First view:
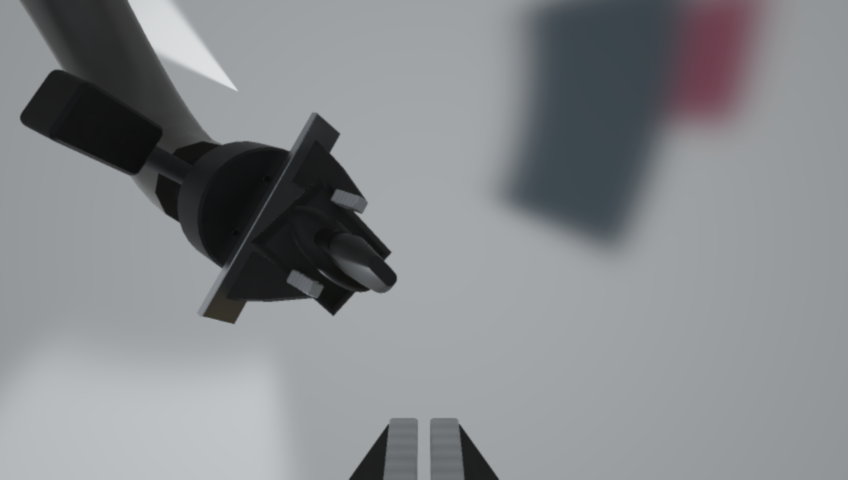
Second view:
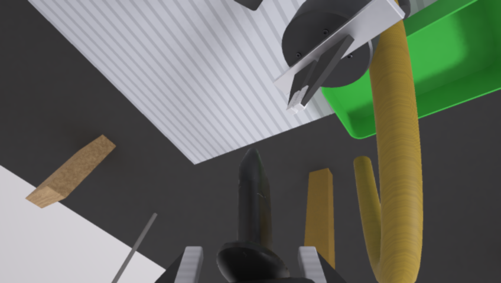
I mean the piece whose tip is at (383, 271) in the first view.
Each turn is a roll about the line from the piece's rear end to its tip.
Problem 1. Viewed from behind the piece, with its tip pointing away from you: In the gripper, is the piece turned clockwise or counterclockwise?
counterclockwise
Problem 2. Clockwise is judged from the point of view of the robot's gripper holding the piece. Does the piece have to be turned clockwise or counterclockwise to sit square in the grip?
clockwise
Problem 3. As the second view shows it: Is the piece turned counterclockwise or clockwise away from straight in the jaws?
counterclockwise
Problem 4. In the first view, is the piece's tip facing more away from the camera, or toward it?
toward
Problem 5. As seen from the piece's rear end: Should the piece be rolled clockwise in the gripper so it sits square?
yes
